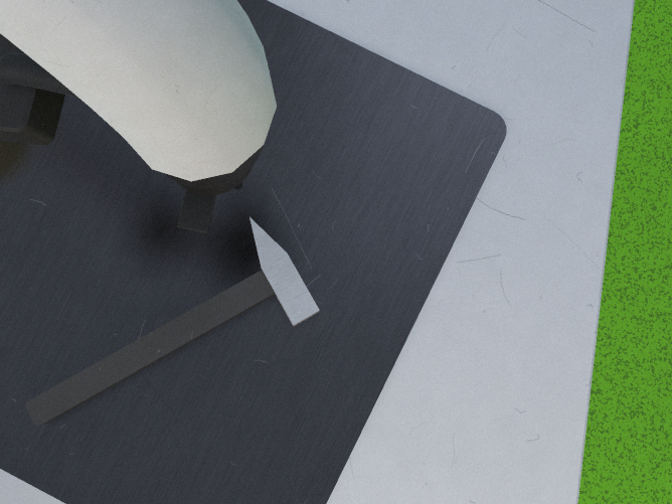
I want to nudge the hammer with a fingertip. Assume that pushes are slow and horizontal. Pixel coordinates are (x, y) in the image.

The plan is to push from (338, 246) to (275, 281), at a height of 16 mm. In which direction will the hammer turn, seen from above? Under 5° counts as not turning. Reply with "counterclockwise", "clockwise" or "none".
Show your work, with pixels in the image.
In the image, it goes mostly left.
The center of mass is at (266, 287).
The push's line passes through the center of mass.
Pushing left, through the center of mass, slides it with almost no turn.
Answer: none
